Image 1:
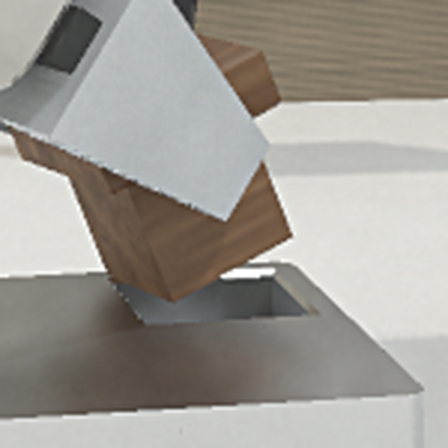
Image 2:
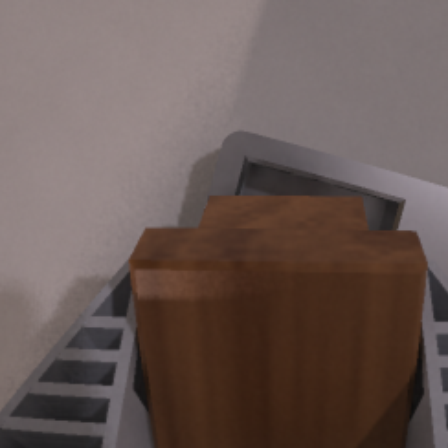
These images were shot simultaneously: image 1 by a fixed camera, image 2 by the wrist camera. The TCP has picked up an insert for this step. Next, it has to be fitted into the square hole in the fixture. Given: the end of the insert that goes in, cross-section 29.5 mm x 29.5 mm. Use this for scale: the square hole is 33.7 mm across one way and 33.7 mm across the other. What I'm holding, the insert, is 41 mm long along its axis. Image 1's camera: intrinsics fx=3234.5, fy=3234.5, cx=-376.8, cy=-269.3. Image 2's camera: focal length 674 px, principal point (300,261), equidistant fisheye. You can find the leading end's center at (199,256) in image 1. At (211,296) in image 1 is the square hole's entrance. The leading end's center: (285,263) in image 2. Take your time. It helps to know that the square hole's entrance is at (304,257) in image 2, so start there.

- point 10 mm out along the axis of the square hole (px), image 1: (210,248)
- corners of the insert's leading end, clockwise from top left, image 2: (210,195), (362,196), (355,325), (216,323)
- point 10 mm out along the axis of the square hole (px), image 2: (306,262)
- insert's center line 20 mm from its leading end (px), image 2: (282,314)
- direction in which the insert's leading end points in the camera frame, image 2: [0.01, -0.45, 0.89]
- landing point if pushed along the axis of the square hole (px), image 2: (285,259)
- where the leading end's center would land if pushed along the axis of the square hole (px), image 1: (200,291)
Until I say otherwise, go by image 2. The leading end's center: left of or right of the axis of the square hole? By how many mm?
4.1 mm left
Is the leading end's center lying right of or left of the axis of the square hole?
left
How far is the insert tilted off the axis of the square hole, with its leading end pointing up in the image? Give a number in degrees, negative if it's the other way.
20
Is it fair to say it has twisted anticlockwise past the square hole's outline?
Yes
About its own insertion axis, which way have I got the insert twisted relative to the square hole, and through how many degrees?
Counterclockwise, through 15 degrees.
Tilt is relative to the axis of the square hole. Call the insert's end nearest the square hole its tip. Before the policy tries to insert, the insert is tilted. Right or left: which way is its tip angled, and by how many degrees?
Right, 3 degrees
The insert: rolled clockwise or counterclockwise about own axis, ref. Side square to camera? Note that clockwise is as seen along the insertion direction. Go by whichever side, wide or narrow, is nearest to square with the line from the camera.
counterclockwise
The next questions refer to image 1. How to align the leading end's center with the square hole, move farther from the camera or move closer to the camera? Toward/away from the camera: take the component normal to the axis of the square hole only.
closer
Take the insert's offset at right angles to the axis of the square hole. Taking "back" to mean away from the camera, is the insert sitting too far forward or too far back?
too far back
